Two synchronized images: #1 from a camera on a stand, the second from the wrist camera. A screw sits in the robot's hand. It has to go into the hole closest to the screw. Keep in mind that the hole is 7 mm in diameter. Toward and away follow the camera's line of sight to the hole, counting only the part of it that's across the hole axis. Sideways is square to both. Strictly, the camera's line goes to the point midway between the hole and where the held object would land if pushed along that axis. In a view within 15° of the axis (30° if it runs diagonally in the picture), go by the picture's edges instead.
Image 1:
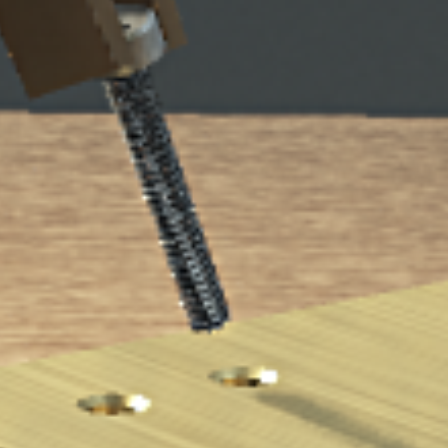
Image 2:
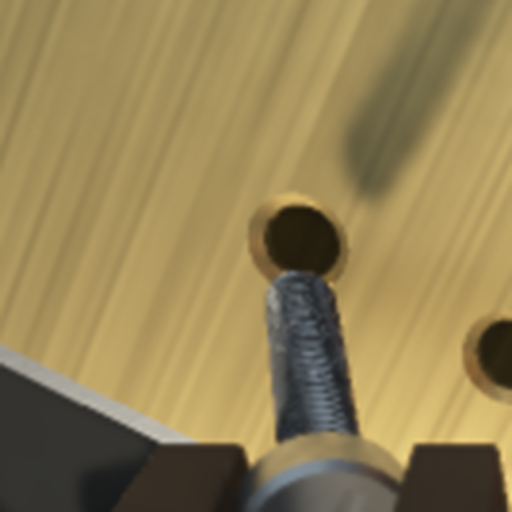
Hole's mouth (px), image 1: (243, 376)
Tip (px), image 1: (211, 322)
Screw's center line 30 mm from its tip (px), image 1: (140, 116)
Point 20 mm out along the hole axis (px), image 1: (241, 226)
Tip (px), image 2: (300, 300)
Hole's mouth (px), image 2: (298, 244)
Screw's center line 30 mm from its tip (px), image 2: (321, 455)
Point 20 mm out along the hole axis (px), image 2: (214, 290)
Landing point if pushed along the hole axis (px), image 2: (327, 283)
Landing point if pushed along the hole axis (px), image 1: (212, 377)
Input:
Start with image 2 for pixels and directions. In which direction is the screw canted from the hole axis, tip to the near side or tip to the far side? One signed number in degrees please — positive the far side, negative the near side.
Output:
12.7
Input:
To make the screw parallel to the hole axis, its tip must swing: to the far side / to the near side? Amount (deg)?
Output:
Near side, 12.7 degrees
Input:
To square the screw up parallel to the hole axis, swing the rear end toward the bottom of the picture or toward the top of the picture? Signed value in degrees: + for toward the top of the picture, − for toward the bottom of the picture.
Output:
17.8
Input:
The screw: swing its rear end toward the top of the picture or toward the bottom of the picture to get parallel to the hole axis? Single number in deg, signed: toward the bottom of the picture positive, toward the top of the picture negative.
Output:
-17.8
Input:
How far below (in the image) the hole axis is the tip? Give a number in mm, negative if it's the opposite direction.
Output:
4
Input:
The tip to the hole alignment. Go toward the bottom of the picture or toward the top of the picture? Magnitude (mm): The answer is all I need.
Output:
Up, 4 mm
